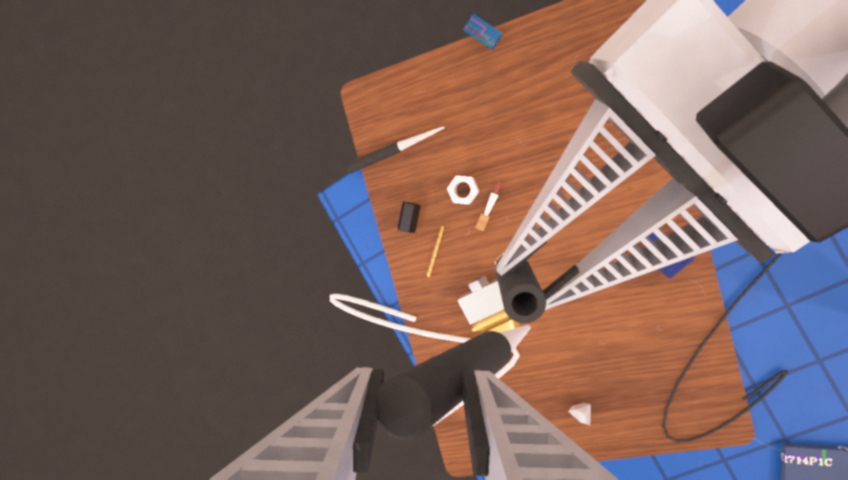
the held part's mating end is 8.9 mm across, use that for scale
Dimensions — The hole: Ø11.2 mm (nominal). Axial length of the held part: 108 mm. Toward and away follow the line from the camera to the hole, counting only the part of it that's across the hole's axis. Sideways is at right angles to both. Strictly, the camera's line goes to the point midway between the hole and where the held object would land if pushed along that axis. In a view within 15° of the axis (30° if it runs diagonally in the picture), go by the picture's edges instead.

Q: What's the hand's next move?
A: Tilt the held part's tail end 13° right and 22° away from the camera, pivoting on its leading end. Shift the held part 2 mm right and 1 mm towards the camera. Then guide it straight in.
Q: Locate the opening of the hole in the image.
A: [524, 303]
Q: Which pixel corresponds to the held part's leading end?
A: [528, 327]
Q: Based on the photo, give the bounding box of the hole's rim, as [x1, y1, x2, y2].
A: [511, 291, 538, 316]
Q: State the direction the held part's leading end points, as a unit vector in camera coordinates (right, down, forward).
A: [0.41, 0.04, 0.91]
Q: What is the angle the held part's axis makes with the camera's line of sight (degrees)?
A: 14°
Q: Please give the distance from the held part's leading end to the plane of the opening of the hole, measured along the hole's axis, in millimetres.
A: 20 mm
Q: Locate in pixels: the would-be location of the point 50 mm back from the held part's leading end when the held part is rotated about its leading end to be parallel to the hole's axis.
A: [553, 403]
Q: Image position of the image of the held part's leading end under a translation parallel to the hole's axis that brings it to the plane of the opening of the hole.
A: [521, 307]
